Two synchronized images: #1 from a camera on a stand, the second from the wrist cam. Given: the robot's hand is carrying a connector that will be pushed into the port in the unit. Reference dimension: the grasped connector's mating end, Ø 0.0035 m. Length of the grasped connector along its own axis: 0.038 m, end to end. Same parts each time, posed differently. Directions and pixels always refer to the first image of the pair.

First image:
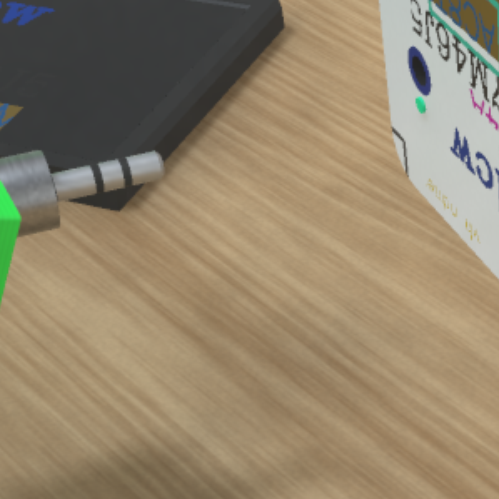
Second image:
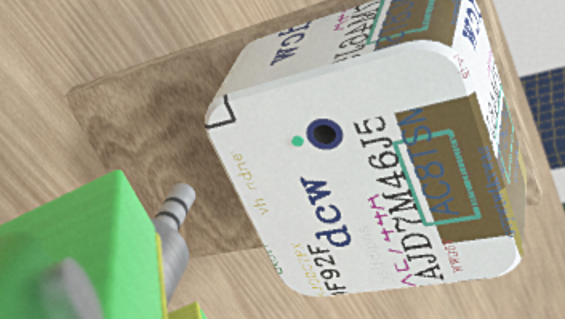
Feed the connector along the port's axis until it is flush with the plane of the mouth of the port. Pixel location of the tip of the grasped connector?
(381, 91)

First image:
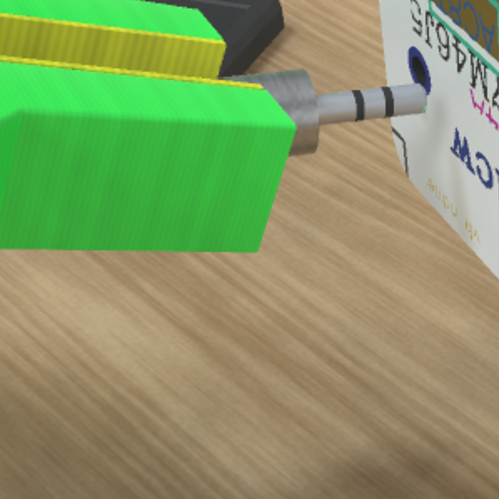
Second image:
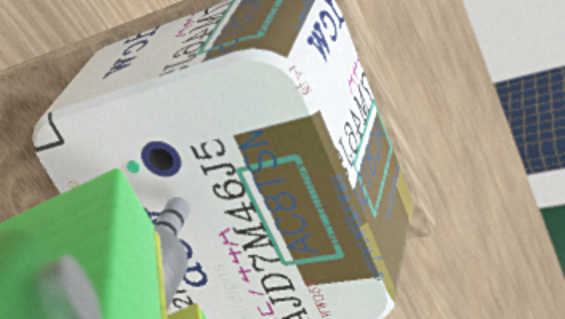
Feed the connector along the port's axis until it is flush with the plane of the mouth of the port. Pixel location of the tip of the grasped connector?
(444, 91)

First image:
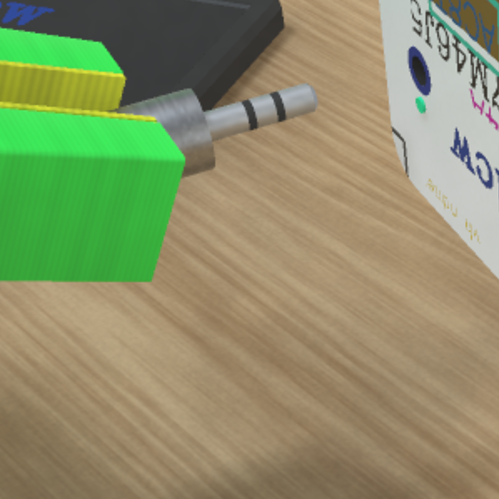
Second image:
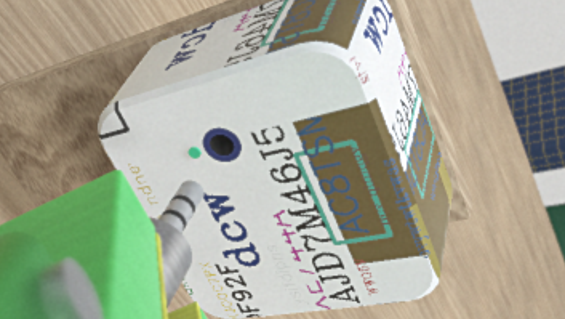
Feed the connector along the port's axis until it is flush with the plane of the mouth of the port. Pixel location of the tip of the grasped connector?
(414, 63)
